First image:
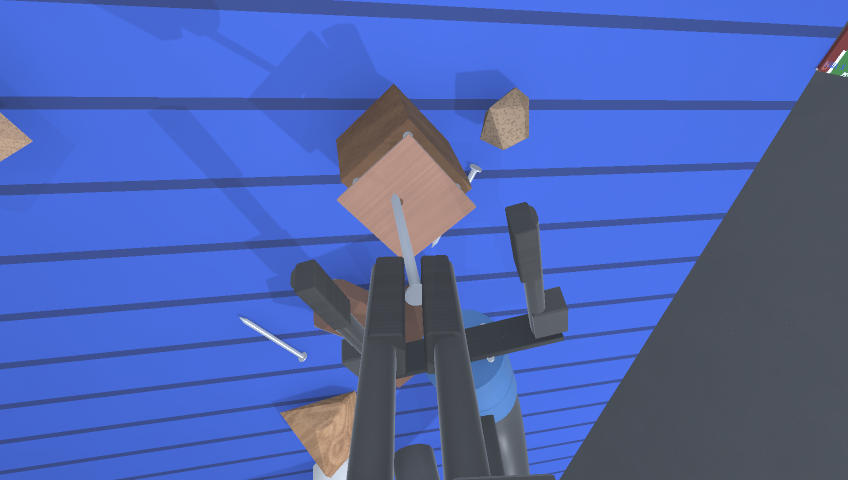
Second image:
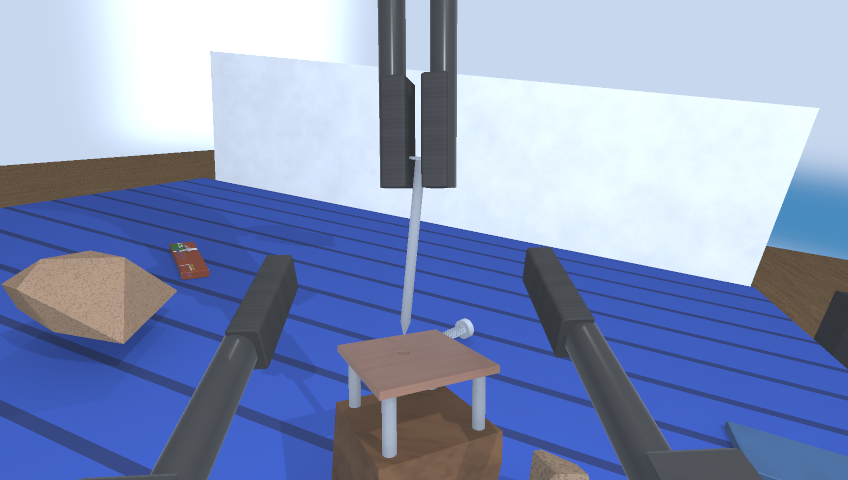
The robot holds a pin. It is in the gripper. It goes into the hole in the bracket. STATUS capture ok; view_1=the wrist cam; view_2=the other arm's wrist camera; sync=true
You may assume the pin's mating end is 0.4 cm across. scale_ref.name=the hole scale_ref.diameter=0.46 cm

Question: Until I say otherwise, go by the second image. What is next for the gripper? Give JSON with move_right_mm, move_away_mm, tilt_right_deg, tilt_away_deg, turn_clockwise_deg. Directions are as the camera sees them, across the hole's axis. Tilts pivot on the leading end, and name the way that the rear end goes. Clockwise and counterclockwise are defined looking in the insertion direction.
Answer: {"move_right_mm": -0.3, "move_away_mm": -6.8, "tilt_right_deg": -5, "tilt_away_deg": 8, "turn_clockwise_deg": 0}
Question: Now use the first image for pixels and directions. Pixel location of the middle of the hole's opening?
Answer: (398, 202)
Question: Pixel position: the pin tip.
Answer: (394, 193)
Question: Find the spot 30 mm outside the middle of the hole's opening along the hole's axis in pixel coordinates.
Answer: (397, 230)
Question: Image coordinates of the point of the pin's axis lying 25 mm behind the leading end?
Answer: (400, 221)
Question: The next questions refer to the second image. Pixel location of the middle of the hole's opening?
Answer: (403, 352)
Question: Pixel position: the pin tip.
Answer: (404, 335)
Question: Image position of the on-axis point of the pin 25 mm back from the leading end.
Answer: (409, 278)
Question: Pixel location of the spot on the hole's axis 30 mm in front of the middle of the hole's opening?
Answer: (403, 278)
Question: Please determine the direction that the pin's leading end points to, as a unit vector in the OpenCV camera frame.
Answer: [-0.10, 0.97, 0.21]
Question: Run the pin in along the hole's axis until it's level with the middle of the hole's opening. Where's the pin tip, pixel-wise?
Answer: (404, 346)
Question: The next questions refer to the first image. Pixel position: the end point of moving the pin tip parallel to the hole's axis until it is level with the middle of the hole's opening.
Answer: (394, 189)
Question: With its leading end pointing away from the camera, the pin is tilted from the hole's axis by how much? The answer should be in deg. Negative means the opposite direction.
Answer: -5
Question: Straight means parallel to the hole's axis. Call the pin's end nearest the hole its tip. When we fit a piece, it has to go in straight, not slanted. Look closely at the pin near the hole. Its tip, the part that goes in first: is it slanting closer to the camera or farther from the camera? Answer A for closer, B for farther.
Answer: A
